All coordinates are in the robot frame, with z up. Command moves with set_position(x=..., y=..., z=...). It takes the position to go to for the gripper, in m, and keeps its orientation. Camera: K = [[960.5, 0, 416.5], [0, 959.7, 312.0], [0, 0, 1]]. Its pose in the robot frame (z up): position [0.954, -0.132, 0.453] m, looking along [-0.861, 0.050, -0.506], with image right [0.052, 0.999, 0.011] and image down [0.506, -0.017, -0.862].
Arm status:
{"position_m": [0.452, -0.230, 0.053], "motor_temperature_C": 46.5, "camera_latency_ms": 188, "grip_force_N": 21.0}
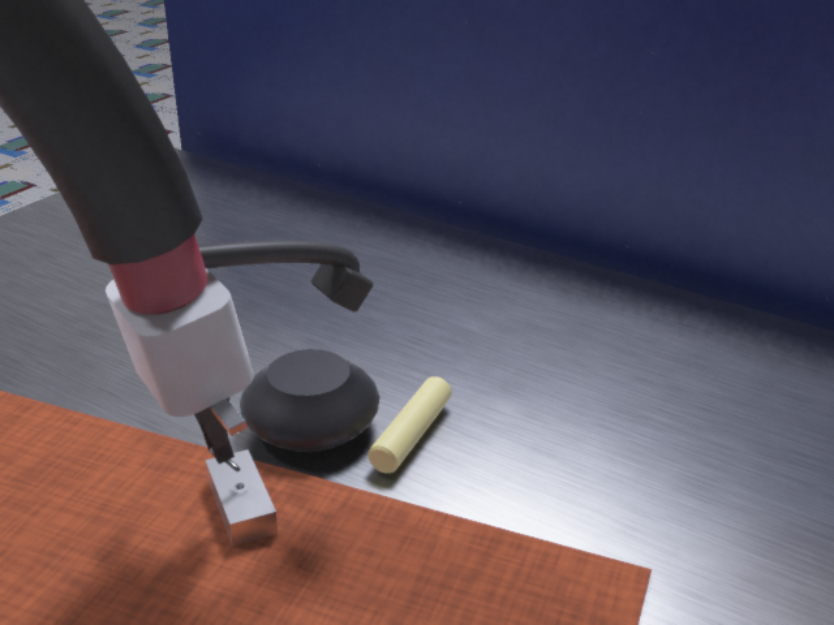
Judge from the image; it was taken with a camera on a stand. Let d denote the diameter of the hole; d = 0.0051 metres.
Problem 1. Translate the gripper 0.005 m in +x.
set_position(x=0.457, y=-0.230, z=0.053)
